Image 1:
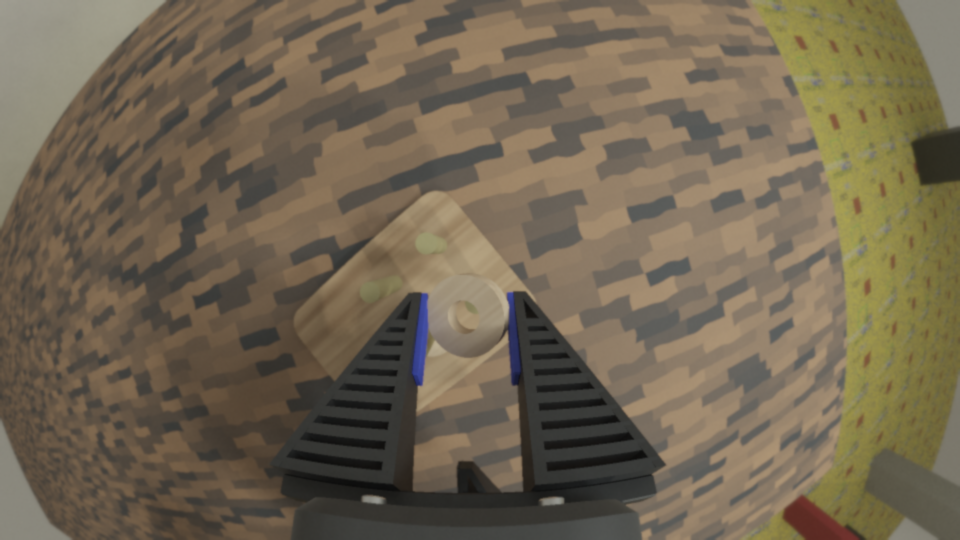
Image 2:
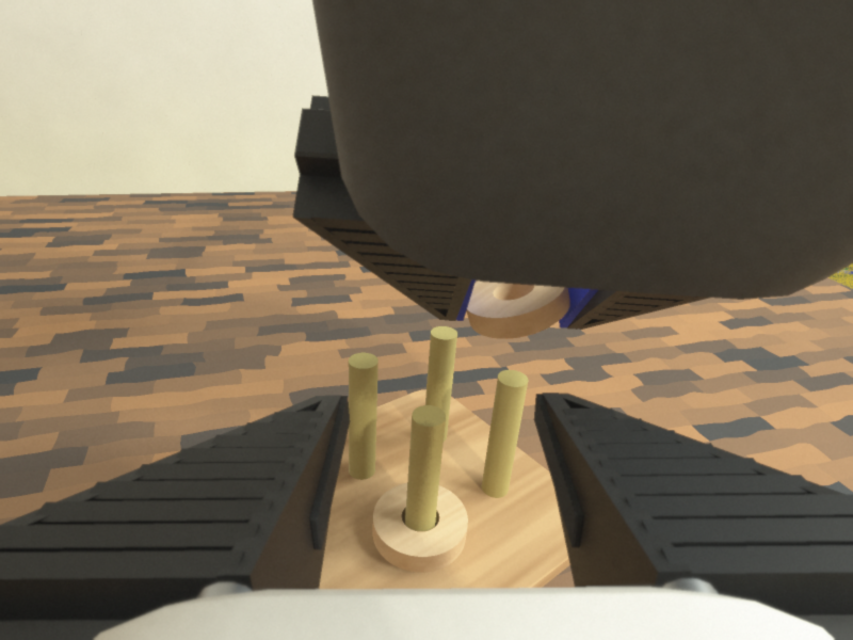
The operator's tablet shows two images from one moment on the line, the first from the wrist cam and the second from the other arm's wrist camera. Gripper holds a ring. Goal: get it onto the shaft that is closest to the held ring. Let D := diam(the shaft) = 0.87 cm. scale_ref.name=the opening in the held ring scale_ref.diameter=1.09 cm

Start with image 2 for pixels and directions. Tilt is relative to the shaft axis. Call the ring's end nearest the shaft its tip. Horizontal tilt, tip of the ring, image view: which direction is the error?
Right
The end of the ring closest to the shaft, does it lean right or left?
It leans right.
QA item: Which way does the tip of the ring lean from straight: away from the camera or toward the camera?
The tip leans 6.0° away from the camera.
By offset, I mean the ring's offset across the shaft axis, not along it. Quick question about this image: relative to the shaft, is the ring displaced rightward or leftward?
It's displaced leftward.
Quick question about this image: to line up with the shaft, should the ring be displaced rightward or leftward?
It should be displaced rightward.
